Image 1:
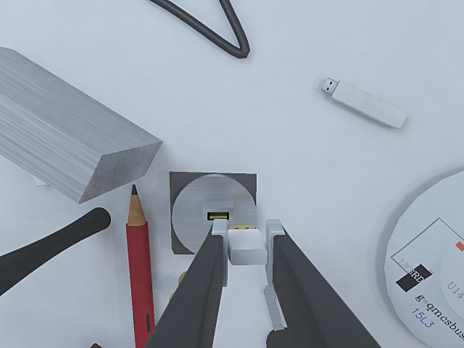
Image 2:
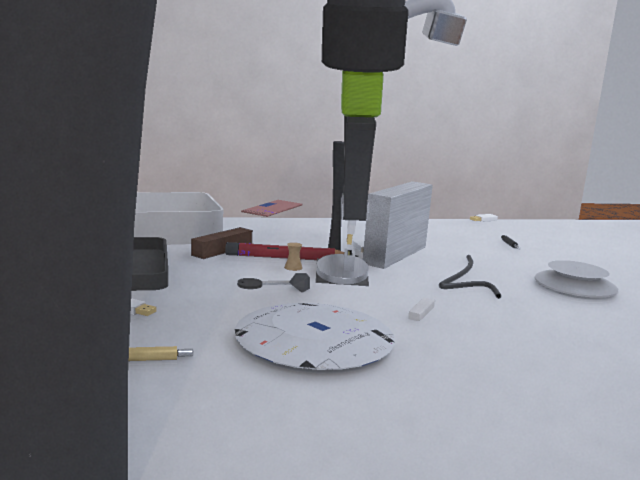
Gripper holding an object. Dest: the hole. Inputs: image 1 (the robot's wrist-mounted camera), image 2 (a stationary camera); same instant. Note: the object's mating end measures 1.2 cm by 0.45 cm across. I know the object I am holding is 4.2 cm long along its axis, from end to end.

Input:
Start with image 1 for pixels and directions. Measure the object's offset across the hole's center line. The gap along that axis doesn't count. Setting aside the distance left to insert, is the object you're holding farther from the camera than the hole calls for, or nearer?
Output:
Farther
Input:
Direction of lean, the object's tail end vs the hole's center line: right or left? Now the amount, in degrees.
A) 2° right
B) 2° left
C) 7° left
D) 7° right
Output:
A
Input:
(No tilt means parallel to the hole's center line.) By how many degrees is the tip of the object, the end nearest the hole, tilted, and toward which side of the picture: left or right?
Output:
2° to the left
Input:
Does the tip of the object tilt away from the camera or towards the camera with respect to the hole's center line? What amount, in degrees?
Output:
2° away
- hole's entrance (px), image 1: [218, 216]
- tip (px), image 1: [241, 229]
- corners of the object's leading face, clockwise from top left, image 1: [229, 225], [252, 225], [252, 233], [229, 234]
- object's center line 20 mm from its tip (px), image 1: [244, 241]
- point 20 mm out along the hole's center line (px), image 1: [217, 226]
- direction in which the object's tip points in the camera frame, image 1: [-0.05, -0.12, 0.99]
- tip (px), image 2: [349, 241]
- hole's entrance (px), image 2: [349, 252]
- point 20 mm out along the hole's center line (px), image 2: [351, 234]
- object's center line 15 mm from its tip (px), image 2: [351, 227]
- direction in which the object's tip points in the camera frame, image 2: [-0.10, 0.88, 0.46]
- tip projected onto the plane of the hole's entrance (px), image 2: [347, 258]
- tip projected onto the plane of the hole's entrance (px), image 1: [239, 220]
